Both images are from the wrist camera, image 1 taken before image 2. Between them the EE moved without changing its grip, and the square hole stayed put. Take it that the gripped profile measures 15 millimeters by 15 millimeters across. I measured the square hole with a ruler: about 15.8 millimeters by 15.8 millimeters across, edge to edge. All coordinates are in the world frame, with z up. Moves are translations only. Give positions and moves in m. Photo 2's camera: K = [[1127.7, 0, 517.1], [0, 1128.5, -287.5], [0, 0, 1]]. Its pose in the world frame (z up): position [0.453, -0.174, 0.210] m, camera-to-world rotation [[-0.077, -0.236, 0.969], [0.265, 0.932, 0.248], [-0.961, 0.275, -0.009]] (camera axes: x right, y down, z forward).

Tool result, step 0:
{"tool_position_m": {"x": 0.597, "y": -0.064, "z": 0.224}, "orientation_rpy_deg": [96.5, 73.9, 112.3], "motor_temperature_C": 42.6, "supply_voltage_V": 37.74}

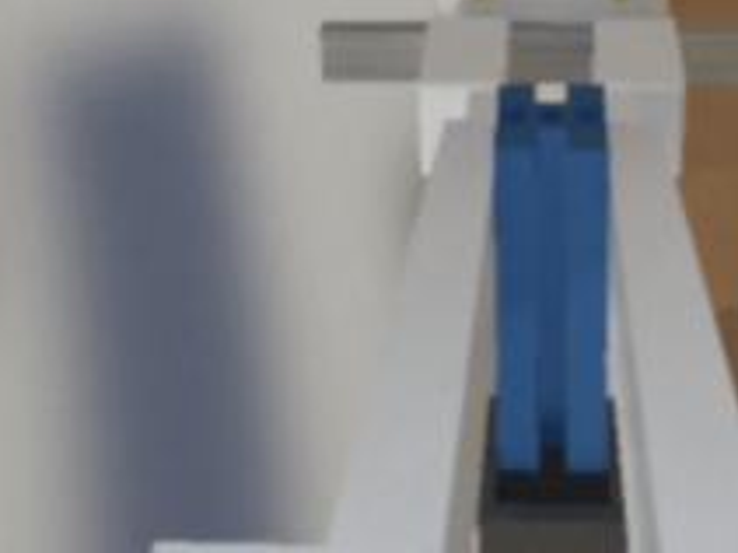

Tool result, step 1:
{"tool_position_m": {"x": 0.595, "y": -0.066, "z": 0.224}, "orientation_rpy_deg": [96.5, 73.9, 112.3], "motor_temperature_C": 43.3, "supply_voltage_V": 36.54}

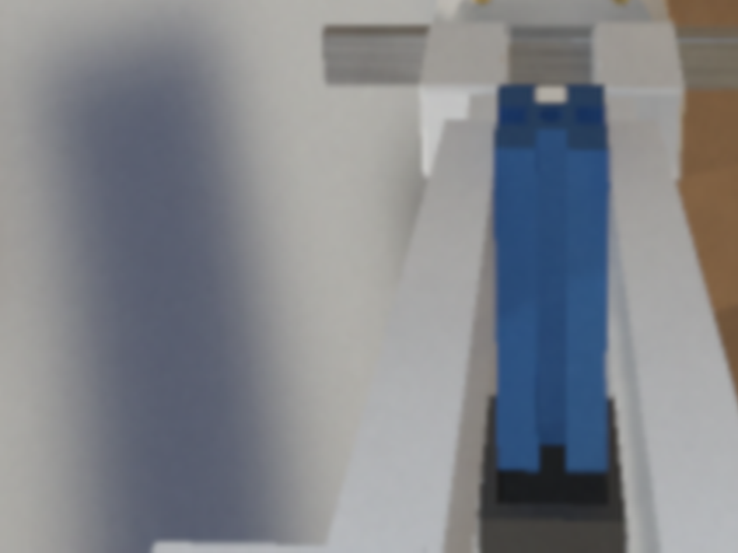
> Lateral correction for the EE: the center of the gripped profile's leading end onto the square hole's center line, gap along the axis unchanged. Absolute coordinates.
{"x": 0.595, "y": -0.066, "z": 0.224}
